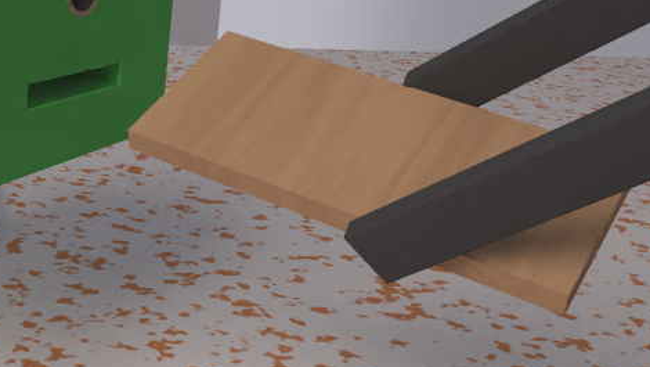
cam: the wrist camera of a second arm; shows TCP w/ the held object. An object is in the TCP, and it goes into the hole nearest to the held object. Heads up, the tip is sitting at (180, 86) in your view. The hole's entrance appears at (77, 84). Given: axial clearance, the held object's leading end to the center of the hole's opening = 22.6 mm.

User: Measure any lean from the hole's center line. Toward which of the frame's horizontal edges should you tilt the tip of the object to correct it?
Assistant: Toward the bottom edge

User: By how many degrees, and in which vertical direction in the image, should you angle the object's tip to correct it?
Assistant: 8° down

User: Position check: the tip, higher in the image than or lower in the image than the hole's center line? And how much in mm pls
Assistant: 3.3 mm higher

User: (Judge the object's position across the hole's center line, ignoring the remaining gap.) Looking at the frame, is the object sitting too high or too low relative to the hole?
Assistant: Too high

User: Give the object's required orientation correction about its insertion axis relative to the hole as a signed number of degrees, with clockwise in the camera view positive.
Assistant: 27°

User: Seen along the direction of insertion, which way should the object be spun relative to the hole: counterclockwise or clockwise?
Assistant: It should be spun clockwise.

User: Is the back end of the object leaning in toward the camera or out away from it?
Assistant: toward

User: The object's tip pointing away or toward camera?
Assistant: away
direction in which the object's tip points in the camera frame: [-0.80, -0.29, 0.52]
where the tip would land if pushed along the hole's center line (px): (81, 69)
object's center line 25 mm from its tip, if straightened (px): (300, 108)
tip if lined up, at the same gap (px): (176, 103)
